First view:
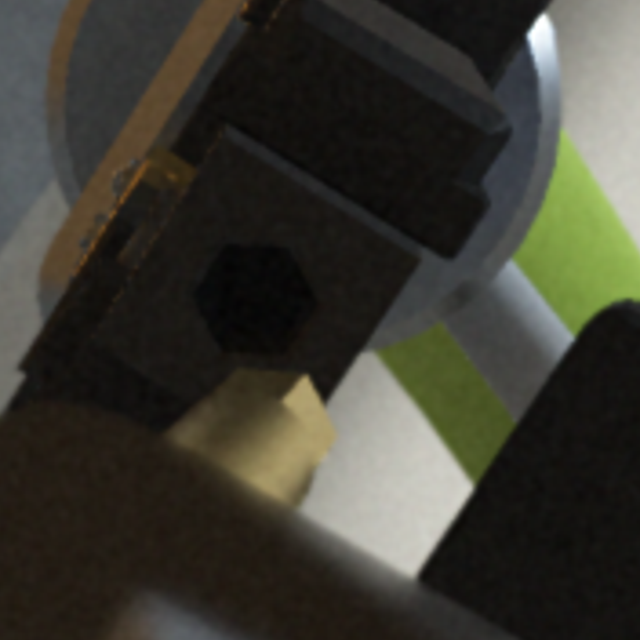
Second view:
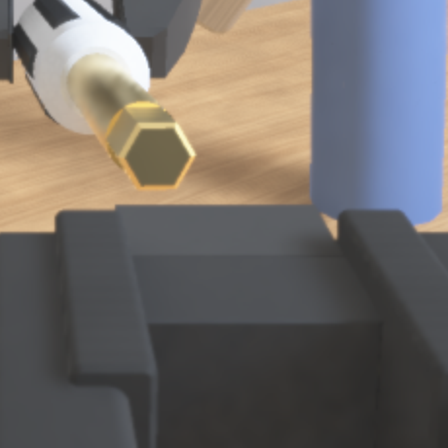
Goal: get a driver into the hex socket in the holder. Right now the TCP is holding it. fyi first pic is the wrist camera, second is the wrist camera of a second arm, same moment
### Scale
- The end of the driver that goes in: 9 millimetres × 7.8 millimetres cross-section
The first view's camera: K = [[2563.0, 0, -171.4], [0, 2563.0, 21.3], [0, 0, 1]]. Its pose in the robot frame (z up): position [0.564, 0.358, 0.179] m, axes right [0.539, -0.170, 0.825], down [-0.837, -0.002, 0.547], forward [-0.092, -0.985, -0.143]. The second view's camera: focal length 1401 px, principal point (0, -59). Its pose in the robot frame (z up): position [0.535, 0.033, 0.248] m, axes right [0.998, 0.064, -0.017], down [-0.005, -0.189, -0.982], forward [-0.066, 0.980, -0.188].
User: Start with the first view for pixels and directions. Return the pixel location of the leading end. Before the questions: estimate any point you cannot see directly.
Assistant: (271, 427)
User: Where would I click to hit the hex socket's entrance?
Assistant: (254, 300)
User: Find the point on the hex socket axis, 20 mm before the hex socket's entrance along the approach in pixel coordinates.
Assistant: (243, 347)
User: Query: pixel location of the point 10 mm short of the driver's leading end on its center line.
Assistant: (243, 459)
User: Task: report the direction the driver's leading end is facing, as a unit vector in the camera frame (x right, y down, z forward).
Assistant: [0.34, -0.05, 0.94]
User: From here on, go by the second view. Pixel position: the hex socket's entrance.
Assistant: (212, 291)
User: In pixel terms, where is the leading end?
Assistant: (157, 157)
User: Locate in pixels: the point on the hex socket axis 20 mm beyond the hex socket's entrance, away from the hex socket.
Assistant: (185, 211)
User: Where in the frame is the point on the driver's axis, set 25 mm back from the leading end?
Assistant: (122, 114)
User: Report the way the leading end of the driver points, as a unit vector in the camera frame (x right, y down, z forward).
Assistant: [0.07, 0.07, -0.99]
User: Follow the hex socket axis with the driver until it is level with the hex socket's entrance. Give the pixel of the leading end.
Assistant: (188, 252)
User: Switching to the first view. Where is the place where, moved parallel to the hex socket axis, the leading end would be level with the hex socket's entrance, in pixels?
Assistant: (281, 355)
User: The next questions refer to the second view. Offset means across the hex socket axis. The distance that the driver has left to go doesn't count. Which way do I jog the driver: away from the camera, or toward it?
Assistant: away
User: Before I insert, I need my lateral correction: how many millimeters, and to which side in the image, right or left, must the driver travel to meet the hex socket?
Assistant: 1 mm, right
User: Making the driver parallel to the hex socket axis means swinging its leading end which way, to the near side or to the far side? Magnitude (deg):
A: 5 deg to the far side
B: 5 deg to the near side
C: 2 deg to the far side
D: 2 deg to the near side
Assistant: A
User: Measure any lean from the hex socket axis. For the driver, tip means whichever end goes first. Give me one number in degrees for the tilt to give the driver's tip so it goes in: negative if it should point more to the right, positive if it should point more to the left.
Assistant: +6°
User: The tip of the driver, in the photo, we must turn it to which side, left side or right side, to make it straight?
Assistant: left
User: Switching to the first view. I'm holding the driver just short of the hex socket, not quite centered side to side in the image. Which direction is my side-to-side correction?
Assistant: Leftward.
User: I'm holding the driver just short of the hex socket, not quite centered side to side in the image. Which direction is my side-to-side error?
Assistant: Rightward.
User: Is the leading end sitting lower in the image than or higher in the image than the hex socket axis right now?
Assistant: lower
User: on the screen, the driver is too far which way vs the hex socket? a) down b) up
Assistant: a
